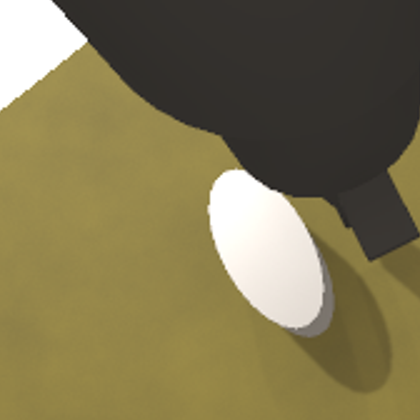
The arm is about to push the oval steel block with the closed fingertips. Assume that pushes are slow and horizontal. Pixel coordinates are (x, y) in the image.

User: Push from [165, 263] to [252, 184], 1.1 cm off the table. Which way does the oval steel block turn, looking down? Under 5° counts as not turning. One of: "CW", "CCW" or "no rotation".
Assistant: CW
